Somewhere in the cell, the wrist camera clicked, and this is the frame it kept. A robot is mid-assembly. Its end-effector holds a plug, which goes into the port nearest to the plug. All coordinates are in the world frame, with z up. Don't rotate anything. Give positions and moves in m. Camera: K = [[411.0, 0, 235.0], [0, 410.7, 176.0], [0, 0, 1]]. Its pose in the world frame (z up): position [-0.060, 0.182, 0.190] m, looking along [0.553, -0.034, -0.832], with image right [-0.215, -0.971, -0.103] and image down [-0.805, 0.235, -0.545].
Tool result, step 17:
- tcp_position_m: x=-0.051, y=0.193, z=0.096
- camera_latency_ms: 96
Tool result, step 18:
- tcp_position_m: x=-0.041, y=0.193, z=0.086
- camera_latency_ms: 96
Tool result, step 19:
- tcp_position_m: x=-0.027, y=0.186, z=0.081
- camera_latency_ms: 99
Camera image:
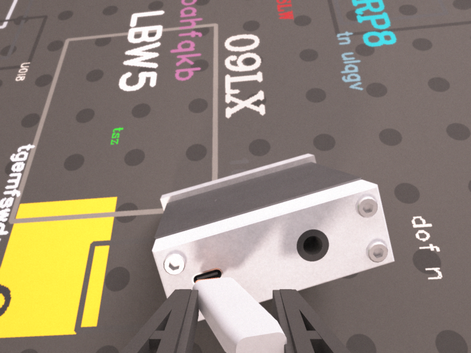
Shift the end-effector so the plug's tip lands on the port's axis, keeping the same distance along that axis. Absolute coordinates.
x=-0.027, y=0.186, z=0.081

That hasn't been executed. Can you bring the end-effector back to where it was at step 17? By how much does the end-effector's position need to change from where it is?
x=-0.024, y=0.007, z=0.015
